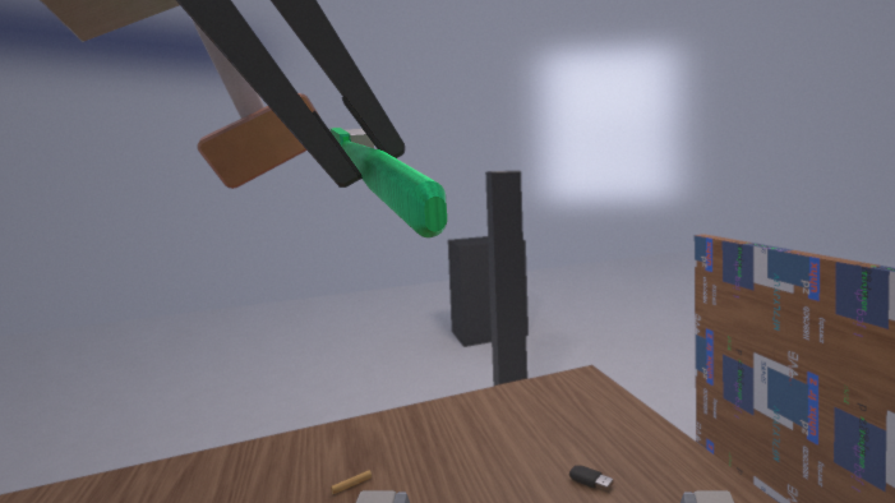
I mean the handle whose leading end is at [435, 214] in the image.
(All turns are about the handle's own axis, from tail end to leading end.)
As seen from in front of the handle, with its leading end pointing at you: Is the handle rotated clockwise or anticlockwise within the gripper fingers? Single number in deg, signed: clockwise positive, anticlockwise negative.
24
